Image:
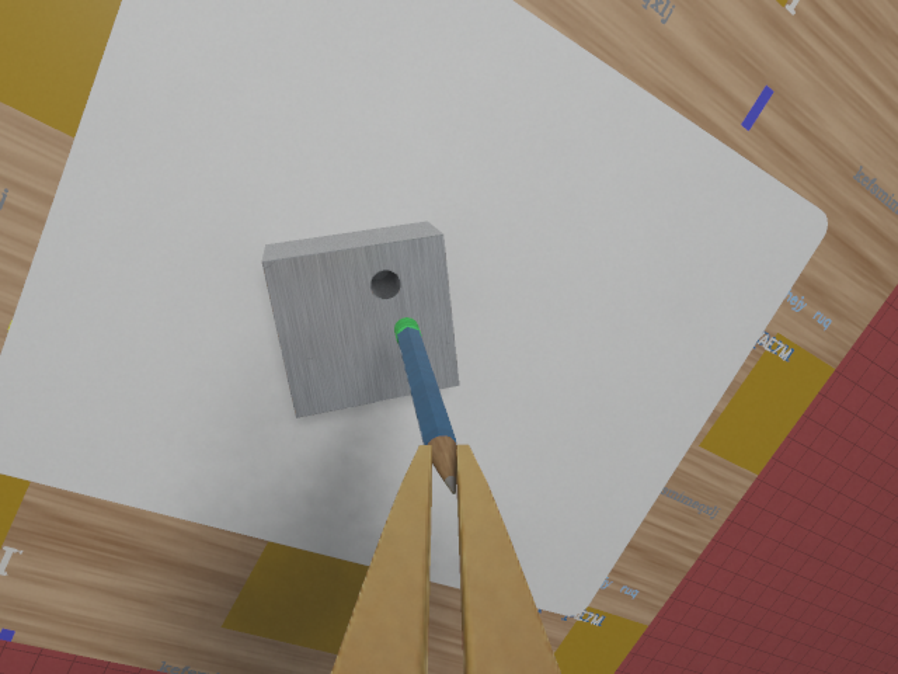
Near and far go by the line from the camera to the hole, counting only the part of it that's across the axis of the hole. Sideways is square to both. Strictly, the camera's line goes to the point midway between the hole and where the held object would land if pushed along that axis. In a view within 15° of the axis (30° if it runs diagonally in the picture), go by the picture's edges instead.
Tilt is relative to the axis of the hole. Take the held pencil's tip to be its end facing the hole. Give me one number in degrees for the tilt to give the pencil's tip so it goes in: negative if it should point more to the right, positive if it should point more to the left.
+4°
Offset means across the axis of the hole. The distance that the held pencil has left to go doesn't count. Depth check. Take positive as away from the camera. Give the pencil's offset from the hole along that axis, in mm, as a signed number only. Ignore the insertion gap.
-1.7
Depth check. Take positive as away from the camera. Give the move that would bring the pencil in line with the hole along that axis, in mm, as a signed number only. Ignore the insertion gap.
+1.7
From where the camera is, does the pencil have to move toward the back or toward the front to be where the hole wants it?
back
